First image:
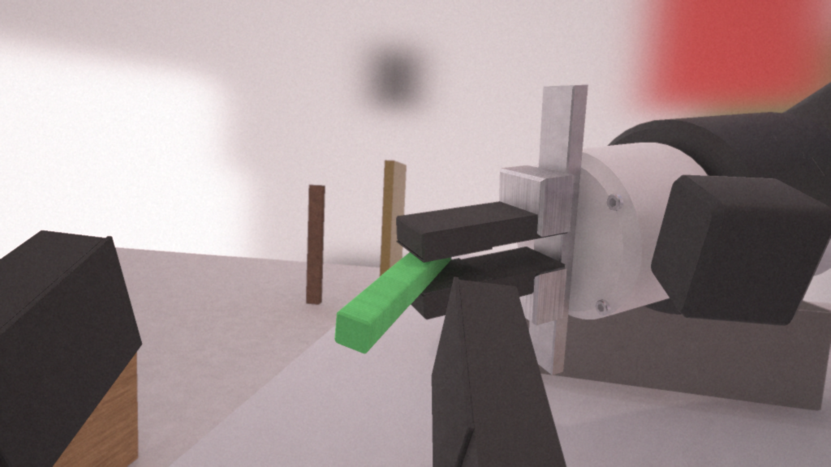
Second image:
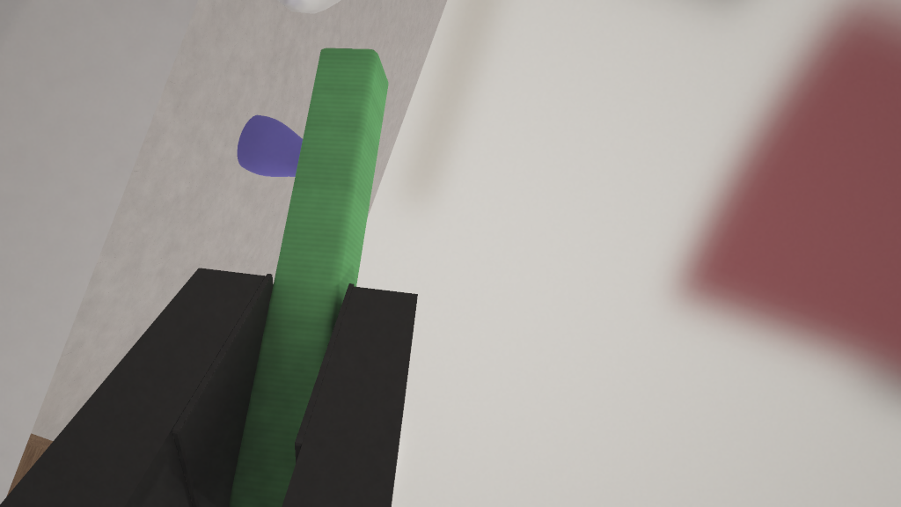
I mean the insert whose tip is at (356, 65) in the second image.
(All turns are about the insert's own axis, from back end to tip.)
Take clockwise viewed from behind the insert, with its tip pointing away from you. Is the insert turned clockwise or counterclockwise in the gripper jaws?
counterclockwise

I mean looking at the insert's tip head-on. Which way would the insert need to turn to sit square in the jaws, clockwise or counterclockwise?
counterclockwise

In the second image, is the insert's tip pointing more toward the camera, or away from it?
away

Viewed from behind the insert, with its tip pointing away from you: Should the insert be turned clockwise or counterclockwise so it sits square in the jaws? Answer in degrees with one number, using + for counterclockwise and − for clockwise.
-10
